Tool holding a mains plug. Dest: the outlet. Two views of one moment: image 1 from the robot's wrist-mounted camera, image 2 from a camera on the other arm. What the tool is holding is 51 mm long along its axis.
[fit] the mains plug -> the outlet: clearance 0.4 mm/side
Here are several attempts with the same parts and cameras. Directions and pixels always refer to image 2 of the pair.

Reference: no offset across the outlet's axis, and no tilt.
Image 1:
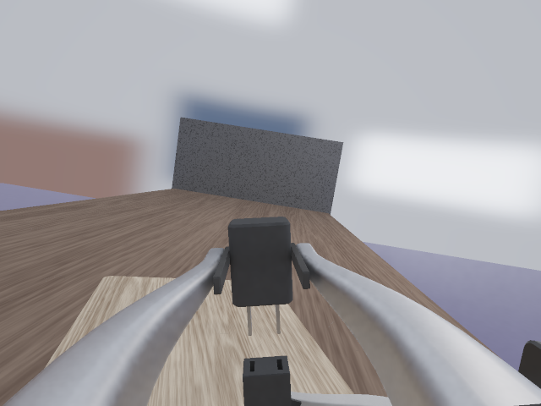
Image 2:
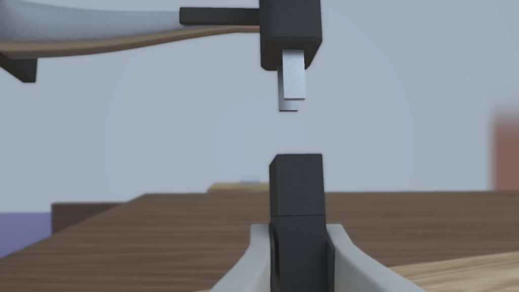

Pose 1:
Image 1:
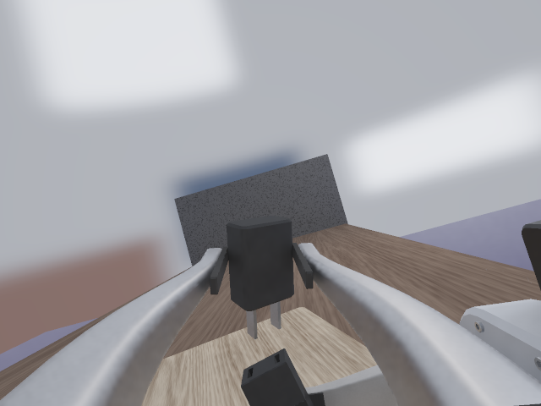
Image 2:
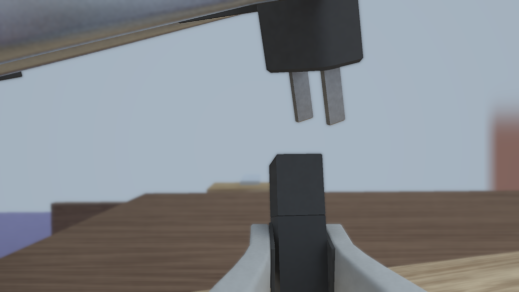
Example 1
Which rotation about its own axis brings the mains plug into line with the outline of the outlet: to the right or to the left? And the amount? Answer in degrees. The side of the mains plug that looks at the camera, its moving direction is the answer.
31.6 degrees left

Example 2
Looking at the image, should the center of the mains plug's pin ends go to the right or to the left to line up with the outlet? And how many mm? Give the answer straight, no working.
8.2 mm left

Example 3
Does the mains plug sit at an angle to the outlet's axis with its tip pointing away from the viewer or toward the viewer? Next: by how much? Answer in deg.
25.8 degrees away

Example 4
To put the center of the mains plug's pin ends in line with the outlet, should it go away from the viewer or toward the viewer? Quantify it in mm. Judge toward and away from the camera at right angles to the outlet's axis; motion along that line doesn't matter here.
4.0 mm away
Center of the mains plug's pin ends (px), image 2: x=319, y=121

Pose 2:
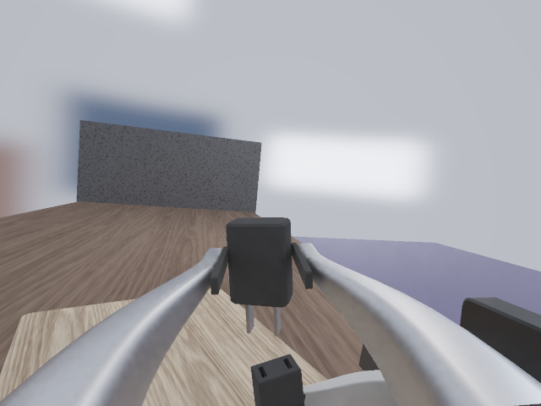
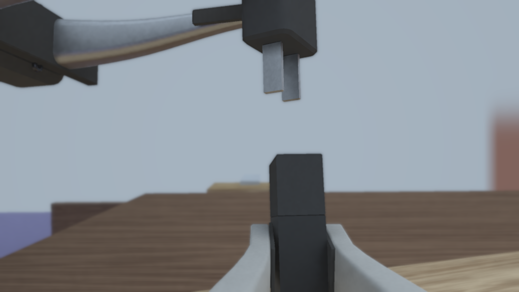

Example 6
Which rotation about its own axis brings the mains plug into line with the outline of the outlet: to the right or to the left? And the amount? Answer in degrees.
33.5 degrees right

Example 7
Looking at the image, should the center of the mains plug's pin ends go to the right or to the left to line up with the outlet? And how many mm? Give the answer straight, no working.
2.6 mm right

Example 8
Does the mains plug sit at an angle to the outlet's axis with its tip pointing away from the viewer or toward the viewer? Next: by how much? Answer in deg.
3.4 degrees away

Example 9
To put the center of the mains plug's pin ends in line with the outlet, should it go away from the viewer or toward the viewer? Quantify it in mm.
3.7 mm toward
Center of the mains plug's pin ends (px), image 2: x=282, y=97

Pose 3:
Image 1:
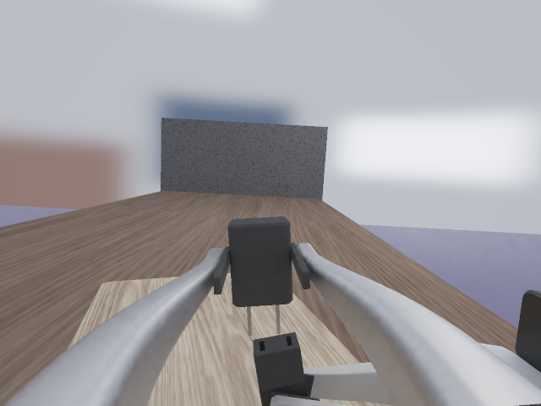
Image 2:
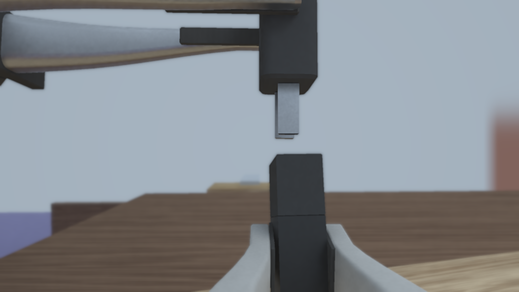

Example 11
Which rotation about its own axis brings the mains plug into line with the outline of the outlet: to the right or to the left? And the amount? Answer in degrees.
2.3 degrees right

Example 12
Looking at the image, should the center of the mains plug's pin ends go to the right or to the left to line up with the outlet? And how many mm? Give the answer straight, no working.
1.9 mm right

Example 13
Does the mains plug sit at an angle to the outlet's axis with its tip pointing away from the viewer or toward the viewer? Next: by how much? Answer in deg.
5.7 degrees away

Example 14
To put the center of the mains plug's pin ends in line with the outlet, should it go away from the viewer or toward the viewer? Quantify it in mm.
4.0 mm toward
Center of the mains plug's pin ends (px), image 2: x=286, y=137

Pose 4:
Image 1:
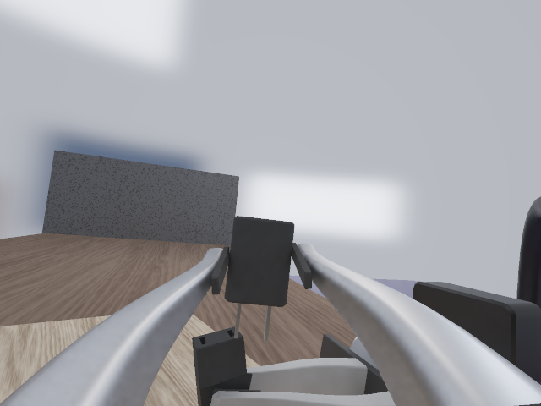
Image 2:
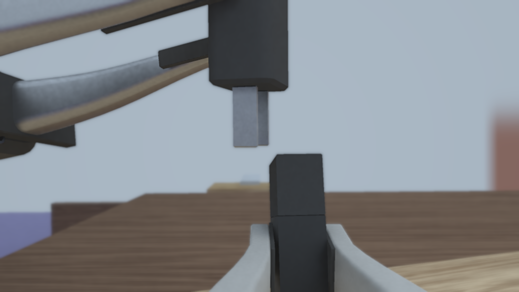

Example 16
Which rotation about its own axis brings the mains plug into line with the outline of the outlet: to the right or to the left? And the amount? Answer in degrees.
18.5 degrees right

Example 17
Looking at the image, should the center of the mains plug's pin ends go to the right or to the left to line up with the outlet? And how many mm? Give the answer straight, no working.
11.6 mm right

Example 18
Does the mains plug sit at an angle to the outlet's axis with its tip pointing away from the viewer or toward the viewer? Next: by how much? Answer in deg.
12.4 degrees away

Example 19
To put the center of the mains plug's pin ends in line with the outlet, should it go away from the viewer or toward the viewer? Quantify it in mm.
13.0 mm away
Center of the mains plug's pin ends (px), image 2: x=252, y=146

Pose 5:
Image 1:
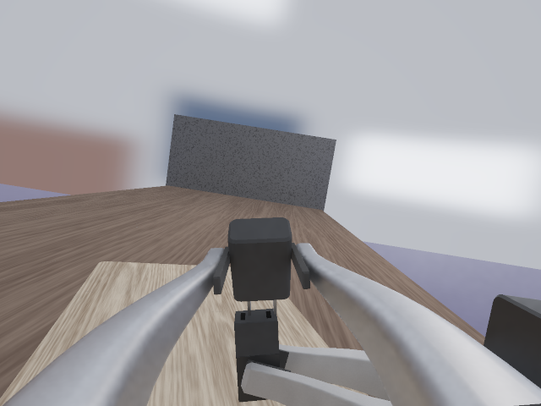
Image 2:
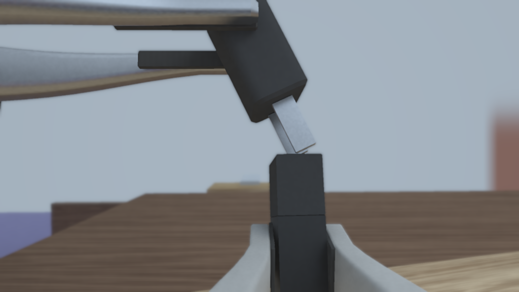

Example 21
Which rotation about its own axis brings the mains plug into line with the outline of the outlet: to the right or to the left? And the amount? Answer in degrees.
1.1 degrees right

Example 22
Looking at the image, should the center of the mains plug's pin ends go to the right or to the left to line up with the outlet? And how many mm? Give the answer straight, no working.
2.8 mm left

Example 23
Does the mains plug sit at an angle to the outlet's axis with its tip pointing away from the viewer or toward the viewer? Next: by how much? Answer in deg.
4.7 degrees away

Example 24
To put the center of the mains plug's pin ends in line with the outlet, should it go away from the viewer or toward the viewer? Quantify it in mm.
3.0 mm away
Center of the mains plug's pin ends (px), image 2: x=302, y=152
